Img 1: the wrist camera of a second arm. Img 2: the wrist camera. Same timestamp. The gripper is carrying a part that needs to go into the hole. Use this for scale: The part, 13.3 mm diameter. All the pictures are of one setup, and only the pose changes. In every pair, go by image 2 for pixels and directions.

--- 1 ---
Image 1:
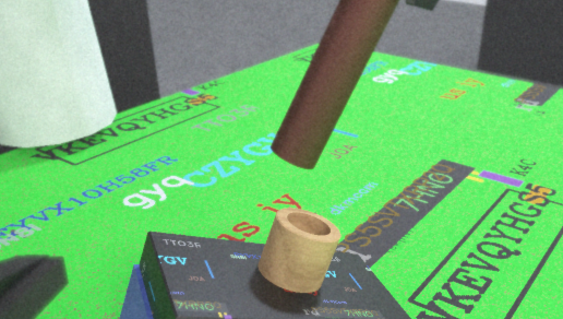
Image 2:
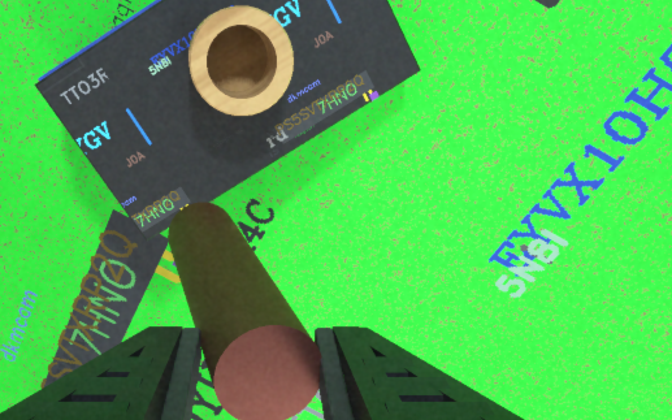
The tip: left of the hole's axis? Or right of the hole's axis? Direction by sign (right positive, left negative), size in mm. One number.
-10.6
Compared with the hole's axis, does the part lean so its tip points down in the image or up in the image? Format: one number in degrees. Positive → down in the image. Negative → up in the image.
-0.2
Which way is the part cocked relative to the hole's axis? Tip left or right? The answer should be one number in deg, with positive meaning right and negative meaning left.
-6.5

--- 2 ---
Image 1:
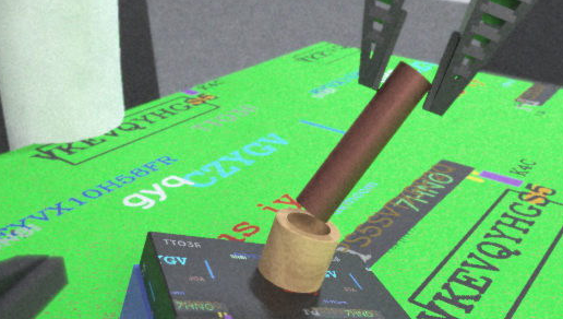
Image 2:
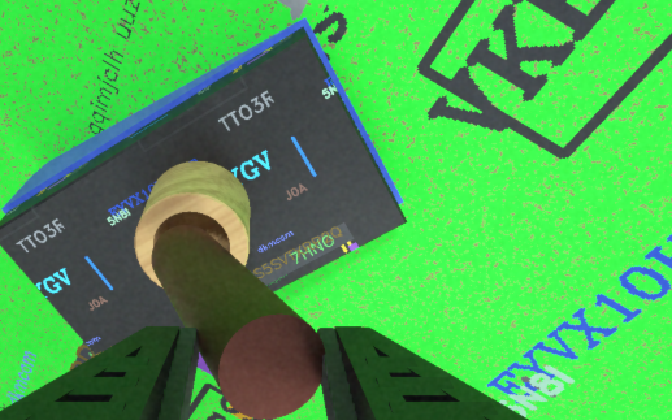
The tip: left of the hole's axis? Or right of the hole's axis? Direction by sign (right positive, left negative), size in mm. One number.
-0.8
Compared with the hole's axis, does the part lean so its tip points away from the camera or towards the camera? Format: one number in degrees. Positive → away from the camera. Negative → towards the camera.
16.0
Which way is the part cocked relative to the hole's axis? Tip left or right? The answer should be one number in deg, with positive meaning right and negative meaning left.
-13.2
